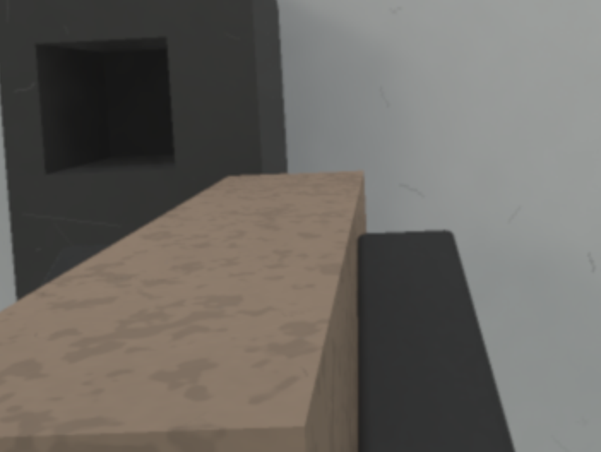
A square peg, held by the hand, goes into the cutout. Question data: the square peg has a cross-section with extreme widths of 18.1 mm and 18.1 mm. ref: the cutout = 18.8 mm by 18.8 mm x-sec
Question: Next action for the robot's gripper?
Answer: Shift the square peg 28.3 mm left and 17.8 mm up in the image. Then push it straight in.
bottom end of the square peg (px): (299, 240)
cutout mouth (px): (105, 106)
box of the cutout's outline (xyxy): [35, 36, 175, 175]
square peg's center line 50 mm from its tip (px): (232, 365)
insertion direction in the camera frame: [0.01, -0.07, 1.00]
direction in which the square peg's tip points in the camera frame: [0.02, -0.07, 1.00]
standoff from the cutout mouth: 7.8 mm
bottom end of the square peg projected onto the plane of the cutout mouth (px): (304, 230)
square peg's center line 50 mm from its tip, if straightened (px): (240, 364)
